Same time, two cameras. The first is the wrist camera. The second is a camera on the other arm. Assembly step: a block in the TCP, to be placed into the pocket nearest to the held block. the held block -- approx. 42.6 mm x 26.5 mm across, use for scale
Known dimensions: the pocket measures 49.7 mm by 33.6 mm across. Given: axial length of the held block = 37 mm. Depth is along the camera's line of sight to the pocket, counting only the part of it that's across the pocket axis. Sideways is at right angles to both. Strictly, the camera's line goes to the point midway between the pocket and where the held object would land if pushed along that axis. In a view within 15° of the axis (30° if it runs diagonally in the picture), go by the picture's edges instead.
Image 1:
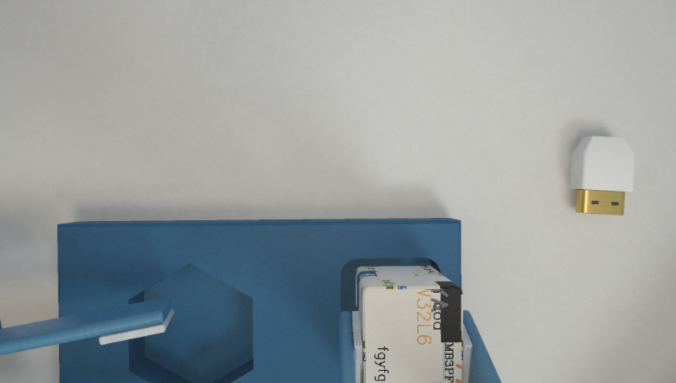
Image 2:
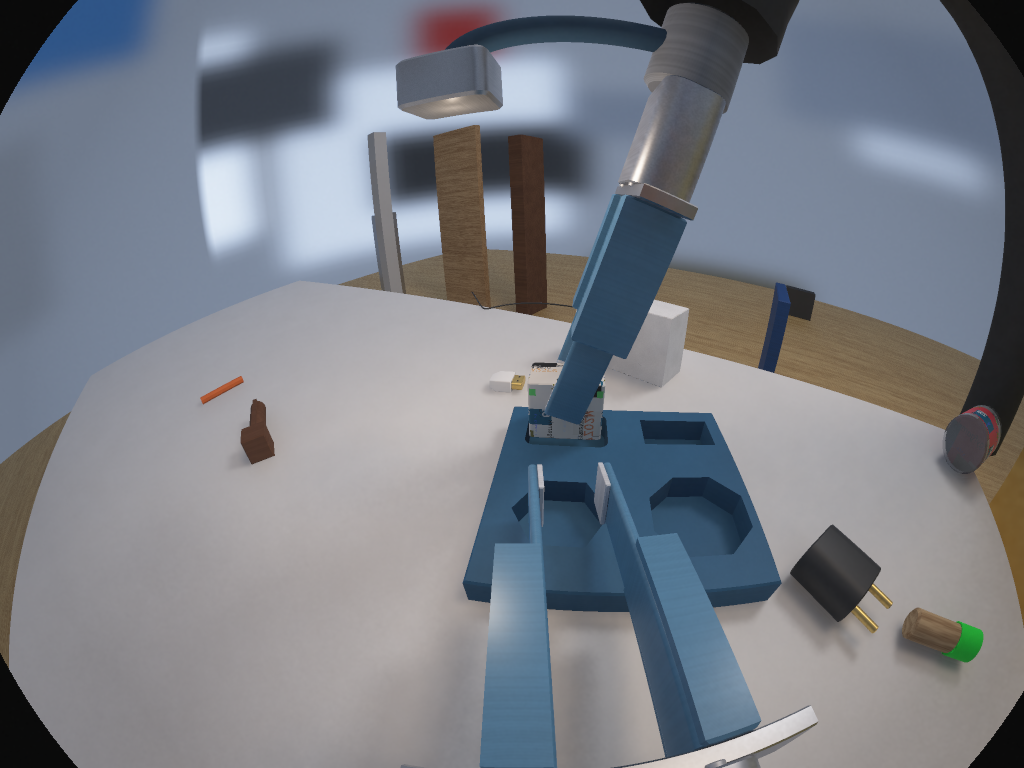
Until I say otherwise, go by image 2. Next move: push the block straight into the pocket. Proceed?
Yes. It's lined up and straight, so guide it straight in.

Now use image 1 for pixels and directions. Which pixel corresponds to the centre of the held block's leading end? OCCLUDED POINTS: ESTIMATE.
[395, 329]

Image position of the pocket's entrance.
[391, 332]

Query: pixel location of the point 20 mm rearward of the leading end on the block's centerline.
[404, 347]

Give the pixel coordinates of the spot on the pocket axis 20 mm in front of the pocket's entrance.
[399, 350]

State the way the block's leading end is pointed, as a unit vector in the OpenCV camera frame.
[-0.02, -0.01, 1.00]

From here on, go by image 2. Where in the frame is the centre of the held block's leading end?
[565, 426]

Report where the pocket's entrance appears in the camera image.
[567, 428]

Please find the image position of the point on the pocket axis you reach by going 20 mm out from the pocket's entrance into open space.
[568, 401]

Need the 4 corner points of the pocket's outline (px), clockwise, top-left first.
[530, 412], [605, 415], [608, 447], [523, 443]

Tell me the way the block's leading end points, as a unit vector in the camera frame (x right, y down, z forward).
[0.04, 0.87, 0.49]

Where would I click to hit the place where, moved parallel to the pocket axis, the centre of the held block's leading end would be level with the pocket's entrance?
[565, 427]

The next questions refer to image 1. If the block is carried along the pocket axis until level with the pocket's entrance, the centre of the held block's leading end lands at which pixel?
[395, 328]
